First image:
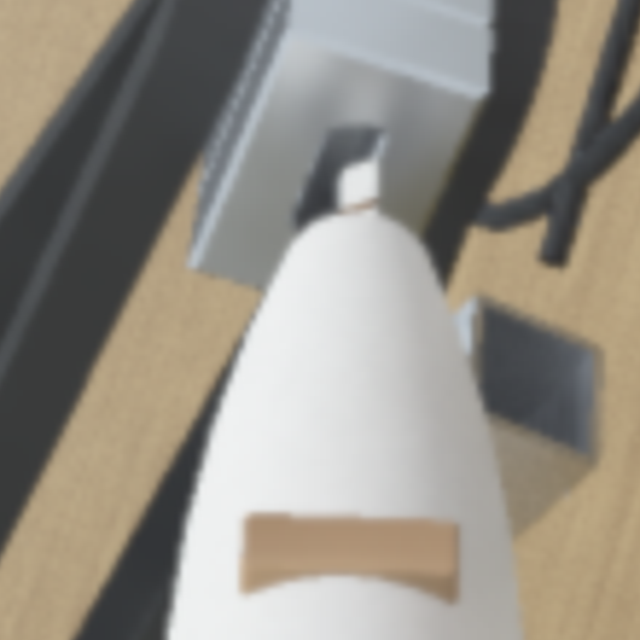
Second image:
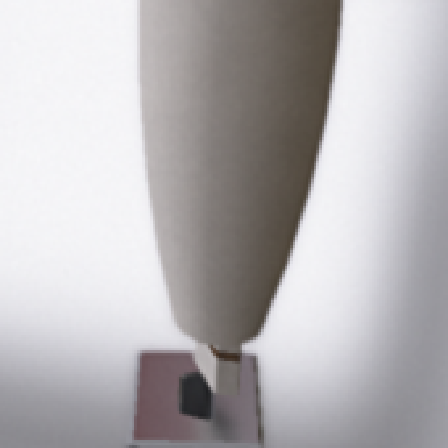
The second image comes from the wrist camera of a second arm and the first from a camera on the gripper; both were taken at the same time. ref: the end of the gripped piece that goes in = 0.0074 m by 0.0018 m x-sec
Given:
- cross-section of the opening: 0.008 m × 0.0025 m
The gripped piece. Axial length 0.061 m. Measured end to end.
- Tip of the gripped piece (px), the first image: (359, 213)
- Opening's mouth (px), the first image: (334, 185)
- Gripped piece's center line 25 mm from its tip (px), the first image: (348, 576)
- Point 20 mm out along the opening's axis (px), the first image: (311, 445)
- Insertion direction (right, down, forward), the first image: [0.08, -0.51, 0.86]
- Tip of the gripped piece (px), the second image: (214, 375)
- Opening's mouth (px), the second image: (196, 393)
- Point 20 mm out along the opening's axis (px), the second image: (200, 163)
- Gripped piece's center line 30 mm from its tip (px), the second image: (238, 25)
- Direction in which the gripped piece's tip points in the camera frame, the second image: [-0.05, 0.95, 0.30]
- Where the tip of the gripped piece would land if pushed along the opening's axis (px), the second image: (213, 394)
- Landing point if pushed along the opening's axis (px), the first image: (360, 193)

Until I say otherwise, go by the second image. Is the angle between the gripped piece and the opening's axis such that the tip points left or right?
Left

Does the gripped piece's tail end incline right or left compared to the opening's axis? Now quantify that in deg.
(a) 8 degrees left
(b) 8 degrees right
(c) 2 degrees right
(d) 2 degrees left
c

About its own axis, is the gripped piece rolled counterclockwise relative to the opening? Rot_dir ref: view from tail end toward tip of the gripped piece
Yes

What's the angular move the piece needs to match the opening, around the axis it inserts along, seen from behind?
18 degrees clockwise

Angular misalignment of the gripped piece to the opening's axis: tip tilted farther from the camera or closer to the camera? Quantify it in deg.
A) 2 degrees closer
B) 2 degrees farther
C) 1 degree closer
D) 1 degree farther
B

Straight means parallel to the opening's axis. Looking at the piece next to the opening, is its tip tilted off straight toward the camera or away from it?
Its tip is tilted off away from the camera.
